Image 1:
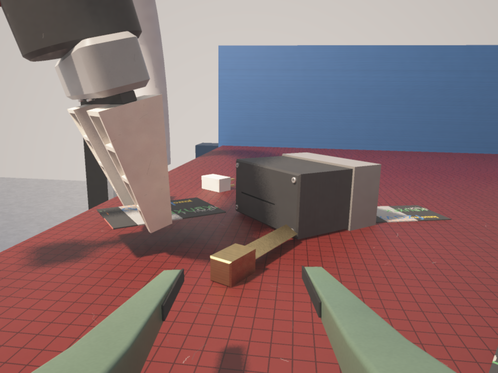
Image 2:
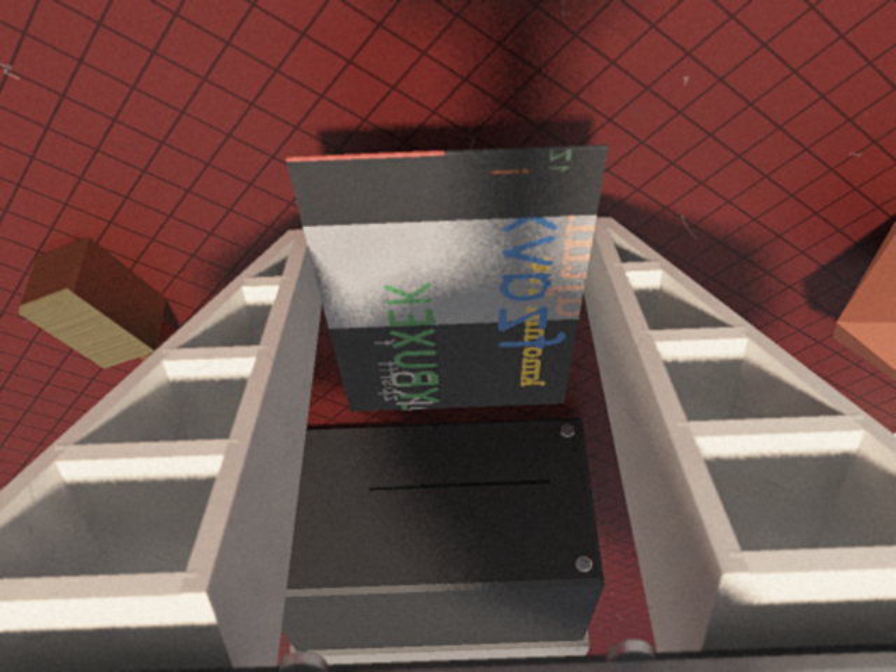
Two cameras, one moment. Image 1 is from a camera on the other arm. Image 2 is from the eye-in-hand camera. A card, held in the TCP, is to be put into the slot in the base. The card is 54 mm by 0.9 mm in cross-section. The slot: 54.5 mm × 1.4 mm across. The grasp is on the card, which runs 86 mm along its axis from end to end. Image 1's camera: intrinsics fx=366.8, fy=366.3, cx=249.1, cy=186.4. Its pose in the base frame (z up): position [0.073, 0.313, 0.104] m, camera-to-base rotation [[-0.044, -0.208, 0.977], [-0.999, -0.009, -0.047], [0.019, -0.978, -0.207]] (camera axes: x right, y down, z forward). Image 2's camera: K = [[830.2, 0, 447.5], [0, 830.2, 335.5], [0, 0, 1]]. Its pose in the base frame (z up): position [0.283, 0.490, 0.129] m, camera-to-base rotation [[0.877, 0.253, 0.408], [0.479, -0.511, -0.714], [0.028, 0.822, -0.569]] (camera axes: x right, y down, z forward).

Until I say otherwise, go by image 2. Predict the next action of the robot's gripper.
It's lined up and straight, so push it straight in.
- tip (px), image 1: (210,204)
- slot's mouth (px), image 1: (256,198)
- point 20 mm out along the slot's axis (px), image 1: (238,200)
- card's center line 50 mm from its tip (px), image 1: (152,212)
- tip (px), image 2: (456,406)
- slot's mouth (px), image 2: (459,485)
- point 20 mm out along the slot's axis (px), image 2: (458,454)
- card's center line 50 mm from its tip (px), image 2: (452,284)
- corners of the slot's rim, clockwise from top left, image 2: (372,486), (547,479), (547,483), (372,490)
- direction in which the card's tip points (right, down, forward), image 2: [0.03, 0.57, 0.82]
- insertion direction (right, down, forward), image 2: [0.03, 0.57, 0.82]
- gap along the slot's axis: 47 mm
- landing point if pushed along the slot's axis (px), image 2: (459,484)
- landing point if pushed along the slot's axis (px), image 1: (256,198)
